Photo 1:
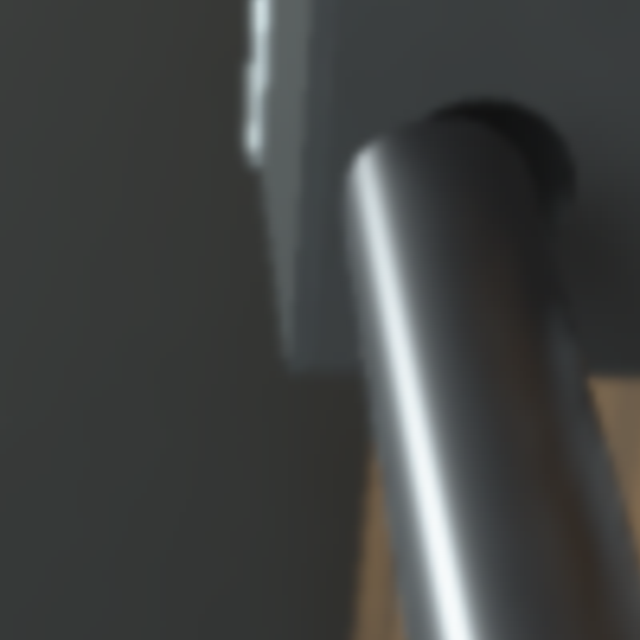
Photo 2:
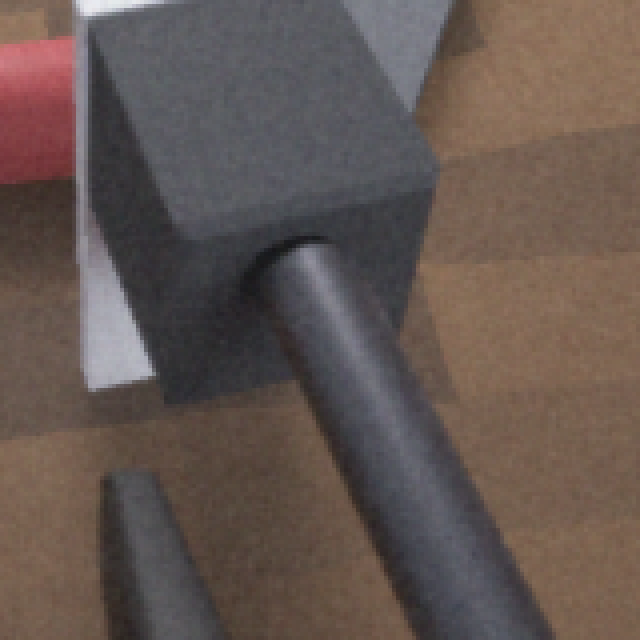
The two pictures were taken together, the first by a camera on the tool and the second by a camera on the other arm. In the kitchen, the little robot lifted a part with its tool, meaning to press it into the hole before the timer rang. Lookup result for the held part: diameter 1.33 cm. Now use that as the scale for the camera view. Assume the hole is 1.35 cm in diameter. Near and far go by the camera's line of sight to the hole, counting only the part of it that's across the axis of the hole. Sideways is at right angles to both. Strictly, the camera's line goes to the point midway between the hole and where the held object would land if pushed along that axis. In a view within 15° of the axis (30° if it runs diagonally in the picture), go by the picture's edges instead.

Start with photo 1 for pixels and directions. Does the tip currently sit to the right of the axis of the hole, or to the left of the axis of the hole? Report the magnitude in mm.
Left, 3.1 mm
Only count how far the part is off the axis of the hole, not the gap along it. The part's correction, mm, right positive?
3.1 mm
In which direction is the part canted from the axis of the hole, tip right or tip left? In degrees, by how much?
Right, 1°
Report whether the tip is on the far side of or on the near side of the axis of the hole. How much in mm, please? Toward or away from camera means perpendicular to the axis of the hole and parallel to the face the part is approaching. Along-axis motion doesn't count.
Near side, 1.4 mm
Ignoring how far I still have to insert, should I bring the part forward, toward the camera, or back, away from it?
I should bring it back.
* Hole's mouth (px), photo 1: (479, 187)
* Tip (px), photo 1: (438, 206)
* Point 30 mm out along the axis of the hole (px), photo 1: (533, 377)
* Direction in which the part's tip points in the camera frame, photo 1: [0.05, -0.48, 0.87]
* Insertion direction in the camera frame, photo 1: [0.04, -0.48, 0.87]
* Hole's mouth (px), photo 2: (289, 269)
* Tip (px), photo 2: (306, 278)
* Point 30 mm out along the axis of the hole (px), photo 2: (382, 462)
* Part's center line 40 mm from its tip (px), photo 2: (442, 553)
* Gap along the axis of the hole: 4.3 mm
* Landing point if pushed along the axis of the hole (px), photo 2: (294, 253)
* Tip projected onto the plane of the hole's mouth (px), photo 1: (432, 182)
